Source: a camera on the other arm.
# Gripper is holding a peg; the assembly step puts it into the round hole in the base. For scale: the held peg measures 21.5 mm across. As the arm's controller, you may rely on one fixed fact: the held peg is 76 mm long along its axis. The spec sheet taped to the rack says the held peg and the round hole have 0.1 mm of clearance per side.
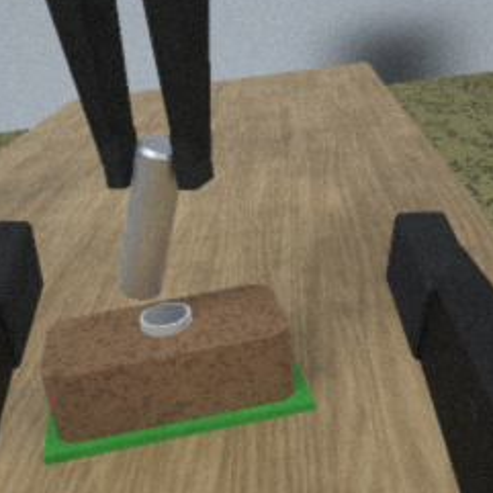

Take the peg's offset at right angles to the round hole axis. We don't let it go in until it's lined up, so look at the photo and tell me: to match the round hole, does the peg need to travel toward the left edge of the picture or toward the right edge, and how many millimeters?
Toward the right edge, 10 mm
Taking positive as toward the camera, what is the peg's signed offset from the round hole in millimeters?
-5 mm
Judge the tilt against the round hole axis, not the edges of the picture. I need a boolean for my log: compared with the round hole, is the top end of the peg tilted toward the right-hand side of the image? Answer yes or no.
yes
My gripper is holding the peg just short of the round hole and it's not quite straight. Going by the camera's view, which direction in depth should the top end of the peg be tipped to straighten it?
Away from the camera
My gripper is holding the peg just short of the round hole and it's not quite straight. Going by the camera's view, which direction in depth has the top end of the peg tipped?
Toward the camera
